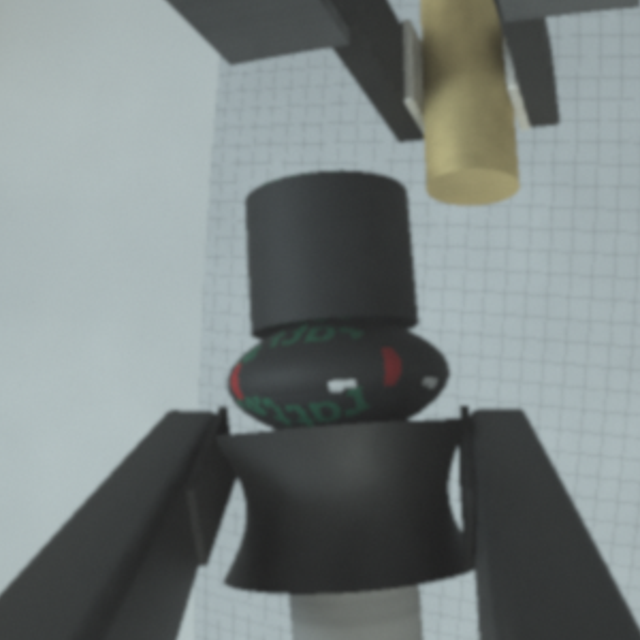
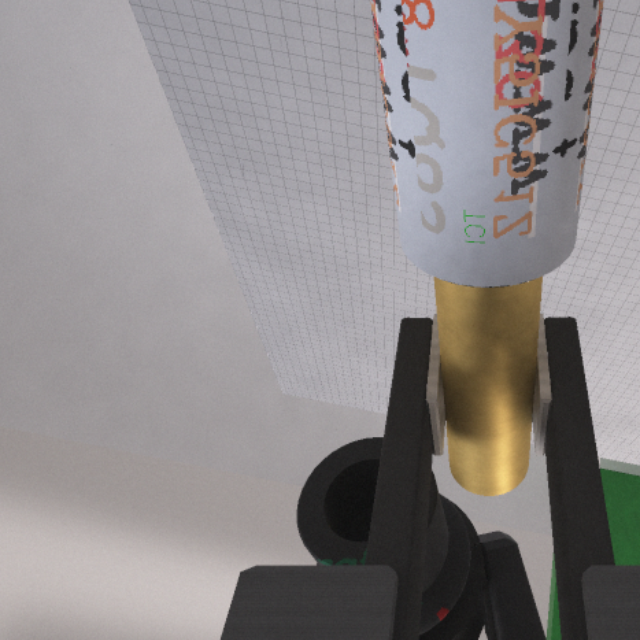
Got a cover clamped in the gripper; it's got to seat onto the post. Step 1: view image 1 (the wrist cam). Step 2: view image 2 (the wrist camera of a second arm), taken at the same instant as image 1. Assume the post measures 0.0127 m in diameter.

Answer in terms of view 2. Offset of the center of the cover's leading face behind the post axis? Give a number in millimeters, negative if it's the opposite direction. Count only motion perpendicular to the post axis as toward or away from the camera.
-2.3
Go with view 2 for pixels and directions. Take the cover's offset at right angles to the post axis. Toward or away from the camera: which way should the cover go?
Away from the camera
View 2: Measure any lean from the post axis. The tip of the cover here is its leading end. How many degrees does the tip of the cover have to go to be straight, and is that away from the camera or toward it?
6°, away from the camera
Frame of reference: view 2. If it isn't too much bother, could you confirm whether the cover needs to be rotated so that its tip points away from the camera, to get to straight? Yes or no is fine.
Yes
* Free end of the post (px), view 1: [473, 188]
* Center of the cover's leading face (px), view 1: [326, 196]
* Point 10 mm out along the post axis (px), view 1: [476, 258]
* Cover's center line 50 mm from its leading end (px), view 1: [353, 579]
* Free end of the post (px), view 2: [489, 460]
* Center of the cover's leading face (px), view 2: [366, 498]
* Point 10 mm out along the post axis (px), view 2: [489, 494]
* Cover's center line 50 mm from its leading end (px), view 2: [414, 598]
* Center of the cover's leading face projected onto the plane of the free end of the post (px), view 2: [365, 493]
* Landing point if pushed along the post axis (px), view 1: [326, 186]
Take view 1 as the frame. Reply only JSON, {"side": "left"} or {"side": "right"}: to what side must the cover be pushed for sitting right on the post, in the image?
{"side": "right"}
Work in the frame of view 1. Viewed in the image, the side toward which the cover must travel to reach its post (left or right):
Right
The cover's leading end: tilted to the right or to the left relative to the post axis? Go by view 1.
Left
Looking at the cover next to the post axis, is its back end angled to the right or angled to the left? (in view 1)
Right
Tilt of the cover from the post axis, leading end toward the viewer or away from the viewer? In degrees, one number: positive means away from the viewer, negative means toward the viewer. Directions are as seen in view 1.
-6
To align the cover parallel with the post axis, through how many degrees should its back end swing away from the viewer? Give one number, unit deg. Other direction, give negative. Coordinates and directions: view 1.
-6
